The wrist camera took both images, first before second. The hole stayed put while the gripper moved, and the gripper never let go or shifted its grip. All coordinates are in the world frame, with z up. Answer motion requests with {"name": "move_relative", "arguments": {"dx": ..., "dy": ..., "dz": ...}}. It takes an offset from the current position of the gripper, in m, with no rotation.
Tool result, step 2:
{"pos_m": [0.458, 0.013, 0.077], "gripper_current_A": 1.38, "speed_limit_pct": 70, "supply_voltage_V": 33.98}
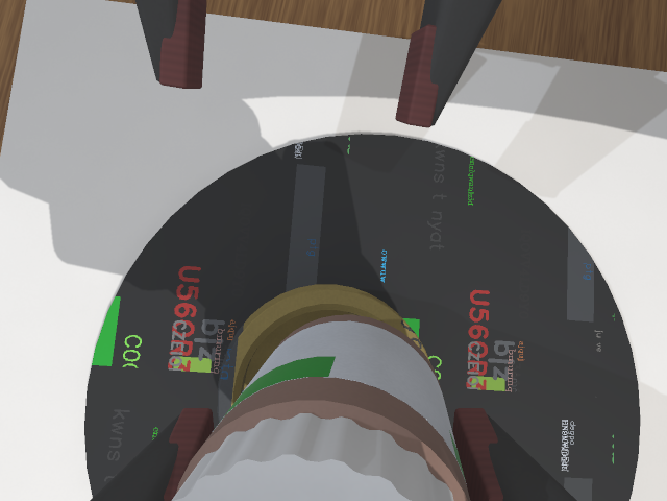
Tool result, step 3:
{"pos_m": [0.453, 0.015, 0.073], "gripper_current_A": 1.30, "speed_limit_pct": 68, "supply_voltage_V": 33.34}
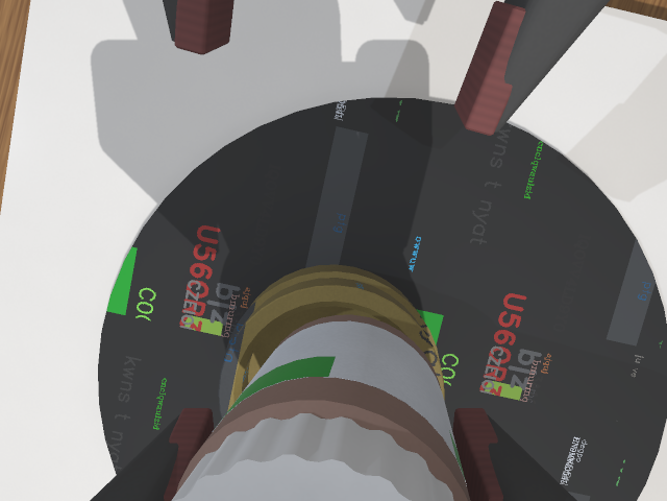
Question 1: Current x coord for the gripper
0.453

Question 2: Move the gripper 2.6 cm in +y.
{"name": "move_relative", "arguments": {"dx": 0.000, "dy": 0.026, "dz": 0.000}}
